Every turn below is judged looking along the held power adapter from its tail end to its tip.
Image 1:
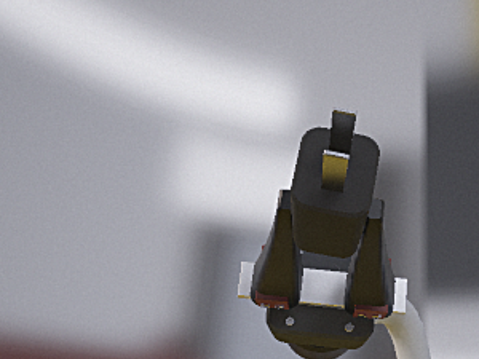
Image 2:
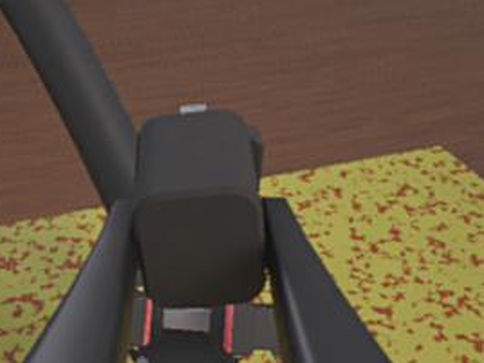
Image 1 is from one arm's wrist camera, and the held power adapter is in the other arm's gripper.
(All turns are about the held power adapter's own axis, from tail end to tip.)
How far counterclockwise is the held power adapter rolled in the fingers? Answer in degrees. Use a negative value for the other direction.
5

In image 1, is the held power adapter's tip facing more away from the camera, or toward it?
toward
